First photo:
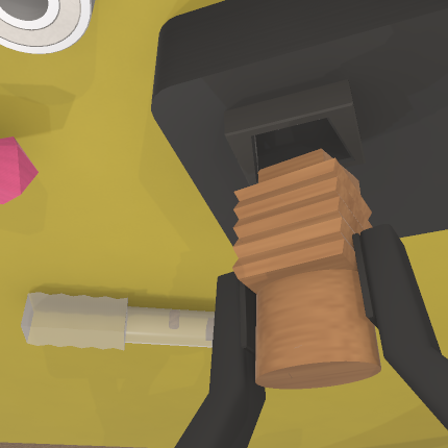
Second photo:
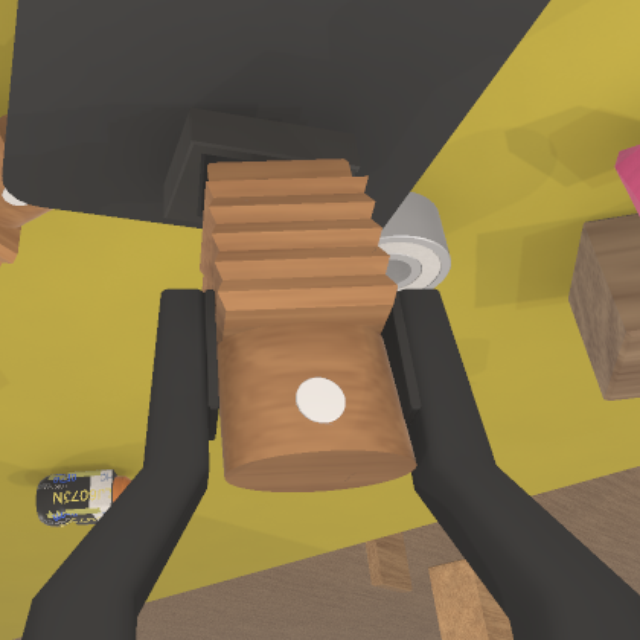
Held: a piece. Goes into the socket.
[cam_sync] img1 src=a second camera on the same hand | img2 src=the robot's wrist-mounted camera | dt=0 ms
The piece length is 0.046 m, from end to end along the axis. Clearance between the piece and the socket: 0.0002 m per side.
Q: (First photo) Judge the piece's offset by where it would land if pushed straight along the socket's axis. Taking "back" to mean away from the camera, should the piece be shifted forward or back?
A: forward

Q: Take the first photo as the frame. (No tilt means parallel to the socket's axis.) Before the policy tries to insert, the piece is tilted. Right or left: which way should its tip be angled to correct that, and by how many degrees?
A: Left, 2 degrees

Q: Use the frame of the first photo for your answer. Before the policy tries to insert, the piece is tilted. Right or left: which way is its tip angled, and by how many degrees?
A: Right, 2 degrees

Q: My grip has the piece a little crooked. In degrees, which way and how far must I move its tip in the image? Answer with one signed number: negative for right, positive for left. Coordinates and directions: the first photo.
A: 2°

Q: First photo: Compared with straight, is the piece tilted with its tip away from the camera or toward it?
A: It's tilted with its tip toward the camera.

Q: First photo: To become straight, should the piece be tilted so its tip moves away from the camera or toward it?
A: It should be tilted so its tip moves away from the camera.

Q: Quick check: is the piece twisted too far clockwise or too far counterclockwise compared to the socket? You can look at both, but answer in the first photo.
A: counterclockwise
